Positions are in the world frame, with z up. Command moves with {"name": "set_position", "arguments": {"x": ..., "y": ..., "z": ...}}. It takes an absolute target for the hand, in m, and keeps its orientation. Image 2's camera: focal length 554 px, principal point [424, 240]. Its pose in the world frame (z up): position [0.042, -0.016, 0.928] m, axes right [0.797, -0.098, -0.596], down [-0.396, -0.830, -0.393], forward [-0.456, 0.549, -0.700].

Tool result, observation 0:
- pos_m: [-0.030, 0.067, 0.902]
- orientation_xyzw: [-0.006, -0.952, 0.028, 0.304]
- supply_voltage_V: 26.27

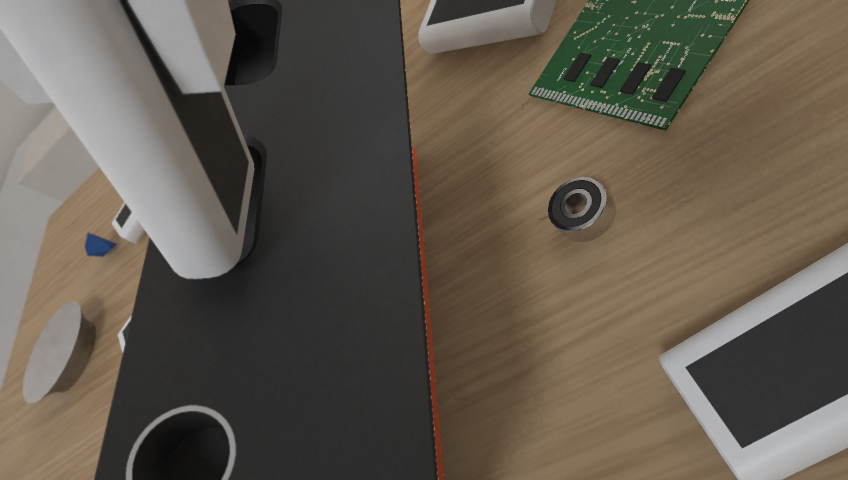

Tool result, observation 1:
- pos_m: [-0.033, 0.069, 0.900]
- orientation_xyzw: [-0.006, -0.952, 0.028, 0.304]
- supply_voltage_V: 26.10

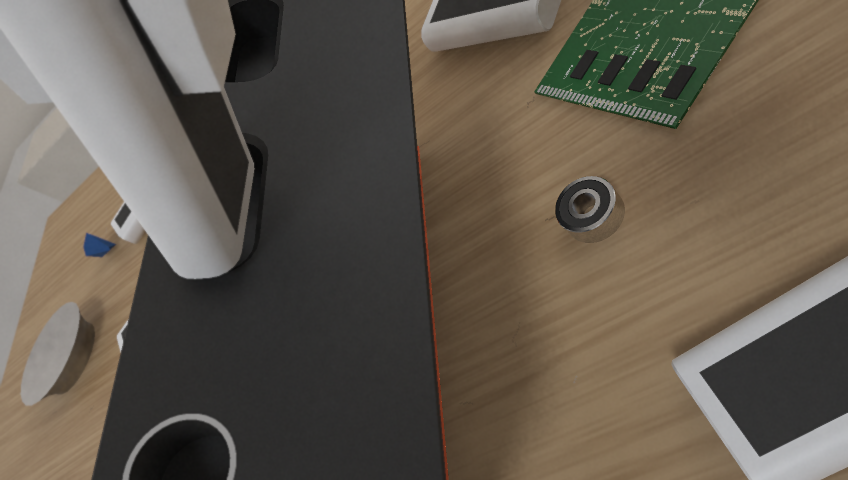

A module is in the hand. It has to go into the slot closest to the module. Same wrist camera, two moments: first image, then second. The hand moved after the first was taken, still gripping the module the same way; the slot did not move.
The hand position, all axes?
[-0.033, 0.069, 0.900]
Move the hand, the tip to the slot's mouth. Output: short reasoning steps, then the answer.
Now at [-0.033, 0.069, 0.900]
Move by [-0.002, 0.006, -0.002]
x: -0.033 - 0.002 = -0.035
y: 0.069 + 0.006 = 0.075
z: 0.900 - 0.002 = 0.898
Answer: {"name": "set_position", "arguments": {"x": -0.035, "y": 0.075, "z": 0.898}}
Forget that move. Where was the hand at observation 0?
[-0.030, 0.067, 0.902]
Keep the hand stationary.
{"name": "set_position", "arguments": {"x": -0.033, "y": 0.069, "z": 0.900}}
